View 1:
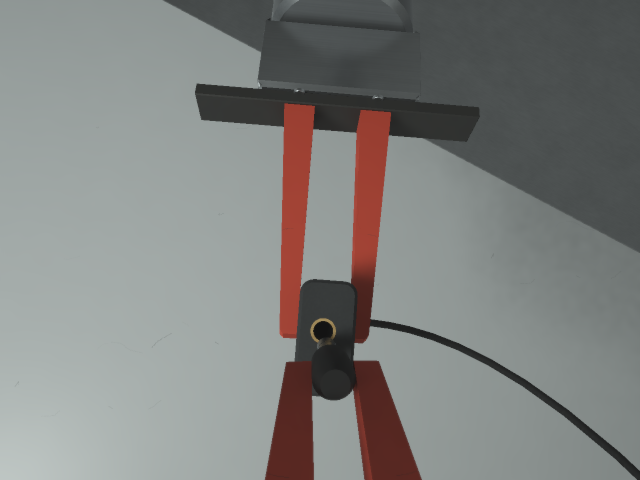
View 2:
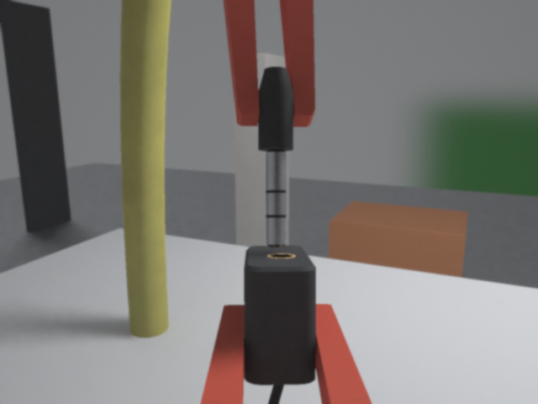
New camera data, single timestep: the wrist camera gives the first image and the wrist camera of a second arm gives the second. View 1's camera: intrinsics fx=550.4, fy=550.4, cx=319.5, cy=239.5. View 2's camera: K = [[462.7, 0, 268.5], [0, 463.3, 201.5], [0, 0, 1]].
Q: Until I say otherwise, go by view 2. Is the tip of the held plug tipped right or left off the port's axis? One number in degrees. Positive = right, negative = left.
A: 0

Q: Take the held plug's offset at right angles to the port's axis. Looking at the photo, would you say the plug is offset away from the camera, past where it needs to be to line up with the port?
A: Yes

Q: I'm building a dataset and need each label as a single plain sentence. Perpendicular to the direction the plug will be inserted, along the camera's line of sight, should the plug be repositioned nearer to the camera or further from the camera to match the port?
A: It should be repositioned nearer to the camera.

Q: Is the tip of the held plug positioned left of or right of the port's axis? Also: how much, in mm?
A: left, 1.6 mm

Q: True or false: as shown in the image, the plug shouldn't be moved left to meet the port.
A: True

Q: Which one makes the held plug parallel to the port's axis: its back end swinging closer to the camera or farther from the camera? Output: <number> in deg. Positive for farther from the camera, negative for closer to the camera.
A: -4

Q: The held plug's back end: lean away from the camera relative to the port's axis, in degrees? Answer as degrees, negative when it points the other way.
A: 4
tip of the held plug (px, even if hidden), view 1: [326, 346]
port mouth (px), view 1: [323, 331]
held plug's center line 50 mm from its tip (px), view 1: [334, 380]
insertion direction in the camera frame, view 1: [-0.03, 0.09, 1.00]
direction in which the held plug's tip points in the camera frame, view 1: [-0.03, 0.03, 1.00]
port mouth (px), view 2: [281, 256]
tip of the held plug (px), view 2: [276, 246]
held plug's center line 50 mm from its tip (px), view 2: [275, 85]
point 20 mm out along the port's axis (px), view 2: [281, 189]
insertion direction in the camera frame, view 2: [0.00, 1.00, 0.06]
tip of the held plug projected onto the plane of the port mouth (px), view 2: [276, 253]
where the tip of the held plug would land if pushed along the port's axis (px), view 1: [326, 345]
